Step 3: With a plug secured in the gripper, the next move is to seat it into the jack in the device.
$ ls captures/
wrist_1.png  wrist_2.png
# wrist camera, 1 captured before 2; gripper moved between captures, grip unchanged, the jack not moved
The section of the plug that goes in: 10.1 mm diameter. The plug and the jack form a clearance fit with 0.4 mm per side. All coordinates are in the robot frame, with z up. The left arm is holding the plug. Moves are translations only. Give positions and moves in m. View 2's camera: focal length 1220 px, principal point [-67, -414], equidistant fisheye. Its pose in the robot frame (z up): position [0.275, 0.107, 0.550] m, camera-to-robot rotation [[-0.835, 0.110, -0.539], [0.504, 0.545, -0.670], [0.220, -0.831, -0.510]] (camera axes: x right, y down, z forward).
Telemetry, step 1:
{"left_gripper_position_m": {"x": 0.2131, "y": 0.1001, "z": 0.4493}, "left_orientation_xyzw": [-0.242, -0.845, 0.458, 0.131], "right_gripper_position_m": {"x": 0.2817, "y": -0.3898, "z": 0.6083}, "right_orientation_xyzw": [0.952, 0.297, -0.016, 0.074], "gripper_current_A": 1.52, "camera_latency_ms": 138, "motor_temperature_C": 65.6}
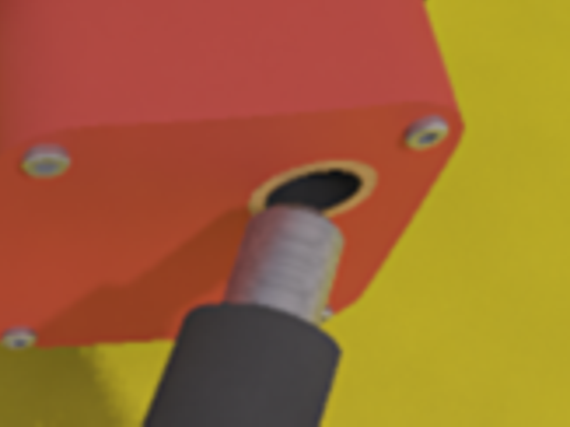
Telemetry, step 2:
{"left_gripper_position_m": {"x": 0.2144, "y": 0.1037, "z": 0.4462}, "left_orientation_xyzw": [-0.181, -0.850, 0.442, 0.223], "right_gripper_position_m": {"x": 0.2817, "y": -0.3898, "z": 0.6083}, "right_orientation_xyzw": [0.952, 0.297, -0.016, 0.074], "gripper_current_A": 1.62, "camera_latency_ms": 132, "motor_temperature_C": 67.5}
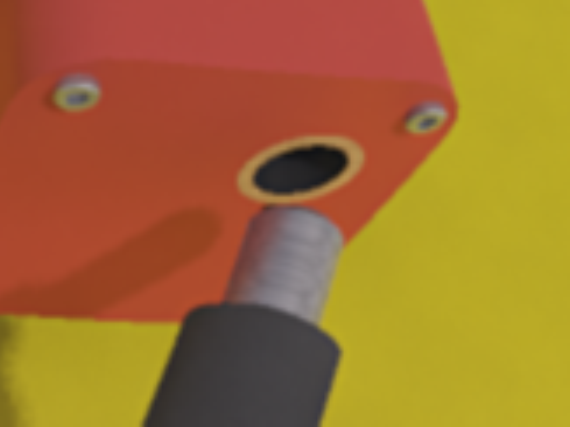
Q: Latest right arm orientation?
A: [0.952, 0.297, -0.016, 0.074]
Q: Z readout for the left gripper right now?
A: 0.4462
